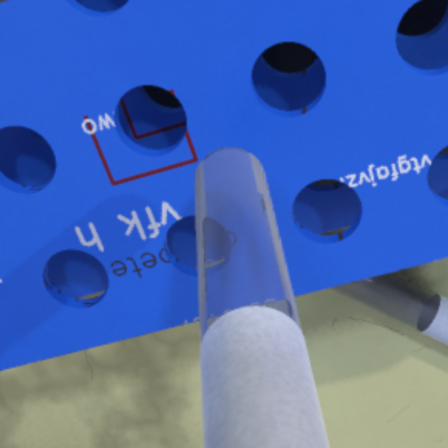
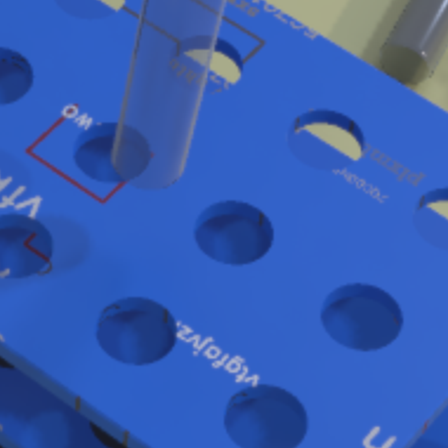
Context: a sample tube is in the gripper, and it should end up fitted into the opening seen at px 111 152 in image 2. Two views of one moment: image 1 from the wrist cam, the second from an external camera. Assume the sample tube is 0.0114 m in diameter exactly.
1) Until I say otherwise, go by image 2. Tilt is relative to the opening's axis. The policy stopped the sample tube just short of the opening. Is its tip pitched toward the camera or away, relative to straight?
Its tip is pitched away from the camera.
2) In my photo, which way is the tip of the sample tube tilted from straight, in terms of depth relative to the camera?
Away from the camera
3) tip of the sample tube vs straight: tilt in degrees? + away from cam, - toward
+5.3°
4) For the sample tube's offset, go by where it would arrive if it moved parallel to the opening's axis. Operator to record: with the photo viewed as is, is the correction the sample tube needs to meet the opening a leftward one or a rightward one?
Leftward
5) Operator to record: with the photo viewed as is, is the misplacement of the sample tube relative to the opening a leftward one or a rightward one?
Rightward
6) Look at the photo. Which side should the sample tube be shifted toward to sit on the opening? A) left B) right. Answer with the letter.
A
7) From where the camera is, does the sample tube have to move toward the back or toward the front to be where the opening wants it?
back
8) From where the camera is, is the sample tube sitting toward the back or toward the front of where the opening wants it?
front
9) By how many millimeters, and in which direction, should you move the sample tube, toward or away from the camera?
14 mm away from the camera
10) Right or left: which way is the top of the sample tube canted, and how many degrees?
Right, 4.2 degrees
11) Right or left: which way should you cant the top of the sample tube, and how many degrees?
Left, 4.2 degrees
